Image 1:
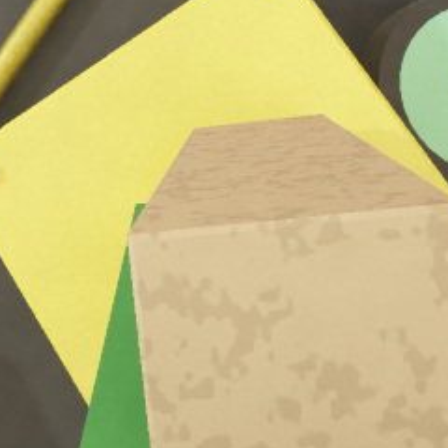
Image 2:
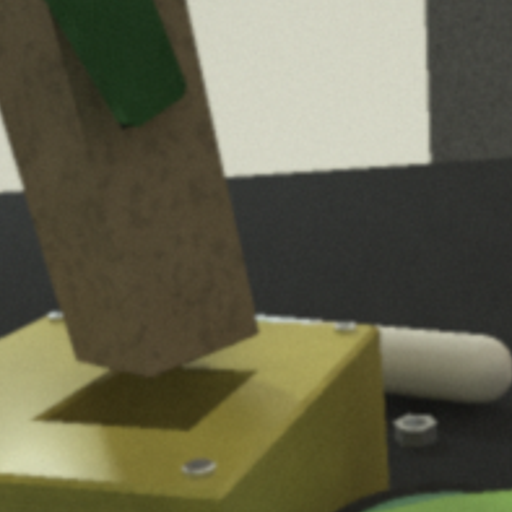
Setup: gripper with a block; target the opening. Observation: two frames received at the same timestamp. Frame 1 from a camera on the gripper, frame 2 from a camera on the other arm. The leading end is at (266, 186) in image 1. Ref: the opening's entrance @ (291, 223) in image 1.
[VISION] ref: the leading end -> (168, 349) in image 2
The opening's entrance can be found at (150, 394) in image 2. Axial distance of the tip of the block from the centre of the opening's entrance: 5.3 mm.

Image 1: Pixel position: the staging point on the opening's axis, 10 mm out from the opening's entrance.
(300, 232)

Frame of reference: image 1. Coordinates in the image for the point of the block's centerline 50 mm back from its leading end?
(284, 263)

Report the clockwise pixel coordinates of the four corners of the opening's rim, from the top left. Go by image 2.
(37, 419), (120, 365), (252, 372), (186, 428)

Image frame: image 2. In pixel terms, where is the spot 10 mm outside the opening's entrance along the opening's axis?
(140, 337)

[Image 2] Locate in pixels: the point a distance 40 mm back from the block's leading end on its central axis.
(104, 107)

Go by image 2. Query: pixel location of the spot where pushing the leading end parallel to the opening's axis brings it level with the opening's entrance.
(173, 377)

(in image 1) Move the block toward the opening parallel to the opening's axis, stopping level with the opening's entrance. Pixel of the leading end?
(263, 183)

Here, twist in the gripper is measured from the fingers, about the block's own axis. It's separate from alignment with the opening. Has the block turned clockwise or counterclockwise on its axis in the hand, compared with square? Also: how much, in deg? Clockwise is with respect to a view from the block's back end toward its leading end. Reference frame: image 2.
Counterclockwise, 4°

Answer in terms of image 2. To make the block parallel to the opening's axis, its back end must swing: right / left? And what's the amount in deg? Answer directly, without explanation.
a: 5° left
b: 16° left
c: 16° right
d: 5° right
d

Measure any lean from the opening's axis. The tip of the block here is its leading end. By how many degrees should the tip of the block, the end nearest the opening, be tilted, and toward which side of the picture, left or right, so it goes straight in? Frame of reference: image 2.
5° to the left

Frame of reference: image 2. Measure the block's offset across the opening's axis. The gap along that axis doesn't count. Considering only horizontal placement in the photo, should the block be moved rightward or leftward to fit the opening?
It should be moved leftward.

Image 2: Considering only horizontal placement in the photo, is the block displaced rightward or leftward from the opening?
It's displaced rightward.

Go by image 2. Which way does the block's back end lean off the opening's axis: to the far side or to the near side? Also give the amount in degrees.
Far side, 2°

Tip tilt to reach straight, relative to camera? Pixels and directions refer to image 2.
2° away from the camera.

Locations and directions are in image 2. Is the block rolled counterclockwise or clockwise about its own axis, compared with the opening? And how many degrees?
Clockwise, 27°

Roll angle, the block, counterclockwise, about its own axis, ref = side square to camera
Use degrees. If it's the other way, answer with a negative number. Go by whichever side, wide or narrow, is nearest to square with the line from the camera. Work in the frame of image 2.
31

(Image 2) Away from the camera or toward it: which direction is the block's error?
Away from the camera.

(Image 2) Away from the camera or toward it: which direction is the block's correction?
Toward the camera.
